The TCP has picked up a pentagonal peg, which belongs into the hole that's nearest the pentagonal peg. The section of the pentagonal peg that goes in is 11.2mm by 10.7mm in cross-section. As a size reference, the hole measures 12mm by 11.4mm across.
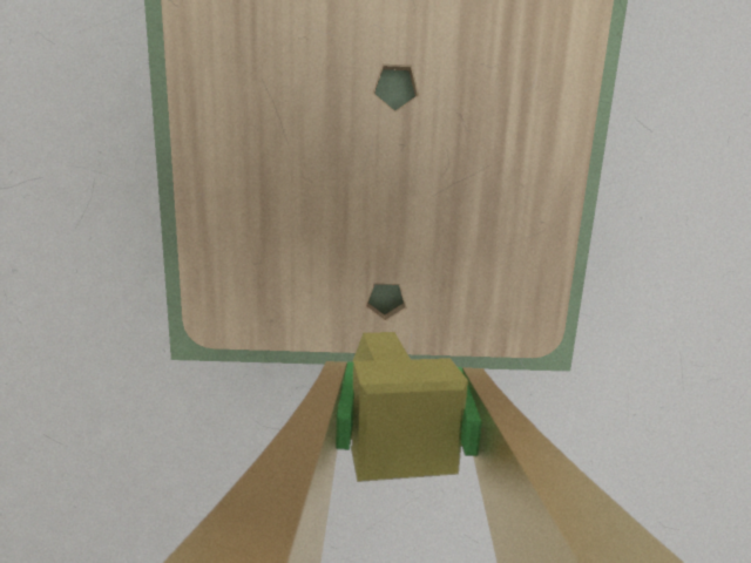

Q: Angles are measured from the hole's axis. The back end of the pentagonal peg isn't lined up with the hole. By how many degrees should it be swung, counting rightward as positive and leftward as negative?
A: -8°
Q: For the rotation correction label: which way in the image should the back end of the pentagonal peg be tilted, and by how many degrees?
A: Left, 8°
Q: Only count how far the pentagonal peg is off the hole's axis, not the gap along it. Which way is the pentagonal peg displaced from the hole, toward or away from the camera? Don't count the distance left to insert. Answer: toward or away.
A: toward
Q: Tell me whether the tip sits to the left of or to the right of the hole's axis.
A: left
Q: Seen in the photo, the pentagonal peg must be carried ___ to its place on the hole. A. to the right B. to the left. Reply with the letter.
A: A
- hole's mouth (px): [386, 301]
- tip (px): [377, 352]
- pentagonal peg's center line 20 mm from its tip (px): [396, 396]
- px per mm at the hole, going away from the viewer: 3.2
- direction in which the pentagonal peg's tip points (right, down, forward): [-0.16, -0.24, 0.96]
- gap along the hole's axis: 0.0402 m
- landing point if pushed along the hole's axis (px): [374, 300]
